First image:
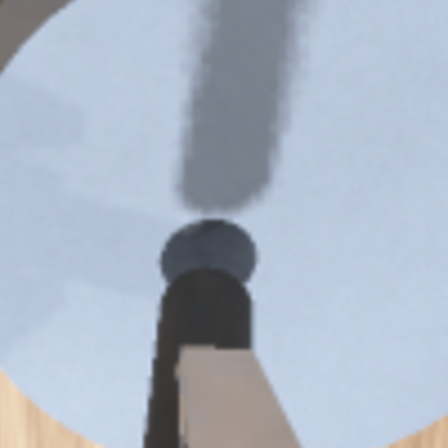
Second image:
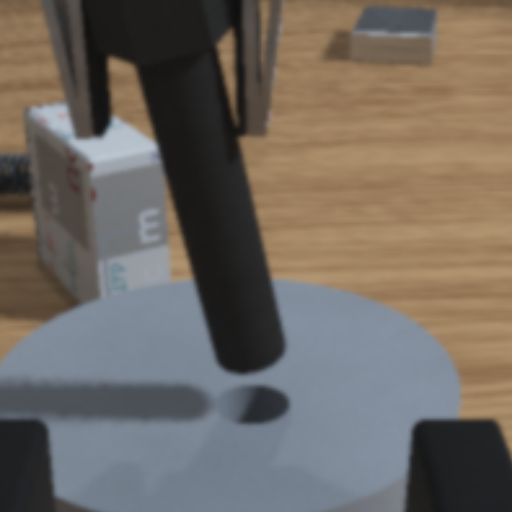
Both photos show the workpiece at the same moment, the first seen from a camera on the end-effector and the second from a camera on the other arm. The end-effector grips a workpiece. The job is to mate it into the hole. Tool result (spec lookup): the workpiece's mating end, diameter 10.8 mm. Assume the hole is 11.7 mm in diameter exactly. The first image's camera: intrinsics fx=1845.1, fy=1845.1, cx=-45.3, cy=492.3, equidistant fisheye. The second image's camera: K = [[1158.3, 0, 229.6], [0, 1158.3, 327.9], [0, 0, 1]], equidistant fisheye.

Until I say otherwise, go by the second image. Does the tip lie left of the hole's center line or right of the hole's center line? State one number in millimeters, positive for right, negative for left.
0.0
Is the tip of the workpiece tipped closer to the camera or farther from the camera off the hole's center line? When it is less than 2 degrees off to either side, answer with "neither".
farther
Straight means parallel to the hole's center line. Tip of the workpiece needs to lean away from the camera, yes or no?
No
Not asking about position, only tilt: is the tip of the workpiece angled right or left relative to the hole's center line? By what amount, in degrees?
right, 9.9 degrees
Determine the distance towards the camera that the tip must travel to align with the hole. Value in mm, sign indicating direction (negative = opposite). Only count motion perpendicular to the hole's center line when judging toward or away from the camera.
-1.5
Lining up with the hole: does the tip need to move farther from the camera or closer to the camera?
farther
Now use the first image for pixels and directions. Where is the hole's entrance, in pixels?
(208, 260)
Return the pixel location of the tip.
(206, 310)
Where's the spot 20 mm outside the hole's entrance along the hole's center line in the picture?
(231, 361)
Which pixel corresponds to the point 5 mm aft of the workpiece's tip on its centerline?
(205, 329)
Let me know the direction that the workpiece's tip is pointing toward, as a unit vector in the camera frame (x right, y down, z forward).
[0.15, -0.51, 0.85]
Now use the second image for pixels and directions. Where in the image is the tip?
(250, 350)
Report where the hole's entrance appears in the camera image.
(252, 404)
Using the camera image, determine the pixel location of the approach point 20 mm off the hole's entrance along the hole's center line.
(248, 287)
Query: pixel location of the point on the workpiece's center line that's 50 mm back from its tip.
(173, 45)
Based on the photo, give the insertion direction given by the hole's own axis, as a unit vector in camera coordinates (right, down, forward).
[0.03, 0.88, 0.47]
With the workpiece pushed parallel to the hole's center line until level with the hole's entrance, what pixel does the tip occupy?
(252, 409)
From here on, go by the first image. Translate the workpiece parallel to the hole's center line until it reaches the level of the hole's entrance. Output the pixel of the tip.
(196, 260)
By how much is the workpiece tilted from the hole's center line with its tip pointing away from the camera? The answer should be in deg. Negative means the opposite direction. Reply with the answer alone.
+11.9
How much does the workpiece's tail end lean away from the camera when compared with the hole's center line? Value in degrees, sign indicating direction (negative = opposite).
-11.9
